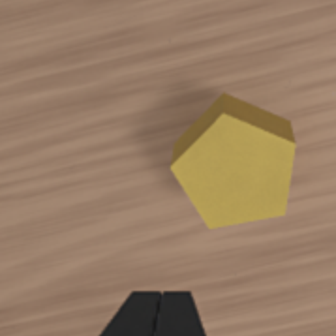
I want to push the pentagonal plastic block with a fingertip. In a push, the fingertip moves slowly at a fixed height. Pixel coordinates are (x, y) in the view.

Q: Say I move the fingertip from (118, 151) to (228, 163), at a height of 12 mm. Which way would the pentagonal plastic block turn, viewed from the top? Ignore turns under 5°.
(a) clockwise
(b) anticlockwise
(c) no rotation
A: c
